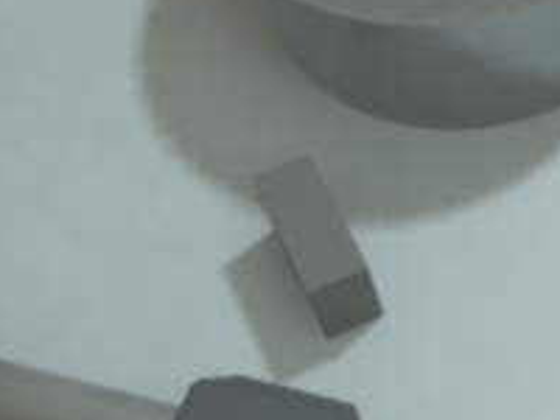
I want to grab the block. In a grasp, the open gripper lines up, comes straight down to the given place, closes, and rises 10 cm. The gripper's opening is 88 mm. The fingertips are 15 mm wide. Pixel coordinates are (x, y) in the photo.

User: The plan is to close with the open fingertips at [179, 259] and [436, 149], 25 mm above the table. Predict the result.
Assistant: It's held firmly, and lifts cleanly.
